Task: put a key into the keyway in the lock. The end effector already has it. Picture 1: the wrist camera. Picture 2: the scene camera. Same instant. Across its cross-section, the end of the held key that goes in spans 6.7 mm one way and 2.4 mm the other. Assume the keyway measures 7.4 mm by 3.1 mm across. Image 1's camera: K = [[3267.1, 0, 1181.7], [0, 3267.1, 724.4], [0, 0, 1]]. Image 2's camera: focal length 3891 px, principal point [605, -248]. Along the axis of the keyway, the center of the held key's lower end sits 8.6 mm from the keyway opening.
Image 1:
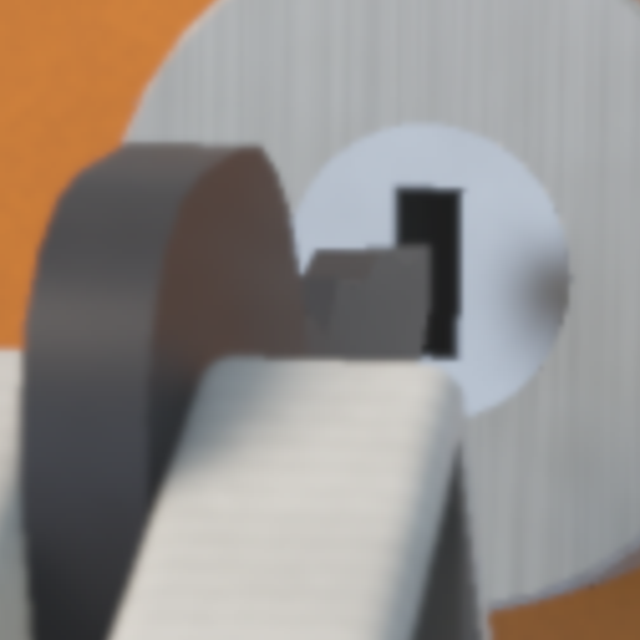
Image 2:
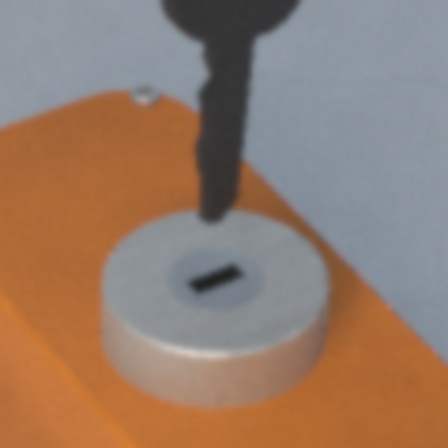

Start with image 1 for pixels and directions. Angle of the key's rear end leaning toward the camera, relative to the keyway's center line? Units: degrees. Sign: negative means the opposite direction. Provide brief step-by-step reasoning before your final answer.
Leading end at [399, 270]
30 mm back along its center line: [229, 451]
If it were straight, that would be at [62, 264]
The difference has a component of 149.5 px toward the camera
At about 30.32 px/mm, that's 149.5 / 30.32 = 4.9 mm
Its rear end leans asin(4.9 / 30) = 9° that way, so its leading end points away from the camera
Final answer: 9
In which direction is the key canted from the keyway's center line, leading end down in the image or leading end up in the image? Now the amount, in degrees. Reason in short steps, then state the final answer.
Leading end at [399, 270]
30 mm back along its center line: [229, 451]
If it were straight, that would be at [62, 264]
The difference has a component of 184.5 px down in the image
At about 31.87 px/mm, that's 184.5 / 31.87 = 5.8 mm
Its rear end leans asin(5.8 / 30) = 11° that way, so its leading end points up in the image
Final answer: Up, 11 deg
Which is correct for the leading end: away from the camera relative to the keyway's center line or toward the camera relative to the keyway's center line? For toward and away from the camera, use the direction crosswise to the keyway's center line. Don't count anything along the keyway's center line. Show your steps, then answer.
Image 1: leading end at [399, 270], keyway at [427, 273]
Image 2: leading end at [209, 220], keyway at [216, 279]
Let g be the gap along the axis, d the offset away from image 1's camera, and s the offset downward in image 1
s ≈ -0.1 mm
In image 1 it looks 1.1 mm out along the axis: 0.34 g + 0.94 d = 1.1
In image 2 it looks 7.6 mm out along the axis: 0.76 g - 0.53 d + 0.37 s = 7.6
Solving: g = 8.7 mm, d = -2.0 mm
Final answer: Toward
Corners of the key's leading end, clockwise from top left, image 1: [369, 245], [428, 247], [430, 296], [371, 294]
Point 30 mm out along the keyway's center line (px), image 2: [223, 97]
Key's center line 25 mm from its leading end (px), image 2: [228, 43]
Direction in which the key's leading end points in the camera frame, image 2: [-0.13, 0.94, 0.30]
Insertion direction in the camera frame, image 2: [-0.08, 0.84, 0.53]
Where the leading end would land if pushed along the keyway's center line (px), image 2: [207, 271]
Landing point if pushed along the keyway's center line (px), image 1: [470, 272]
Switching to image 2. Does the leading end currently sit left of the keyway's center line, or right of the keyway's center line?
Left
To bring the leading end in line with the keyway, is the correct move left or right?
Right
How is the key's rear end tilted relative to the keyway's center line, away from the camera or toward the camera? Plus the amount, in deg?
Away, 14 deg
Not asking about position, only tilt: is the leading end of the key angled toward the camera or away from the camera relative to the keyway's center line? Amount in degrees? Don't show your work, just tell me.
Toward, 14 deg
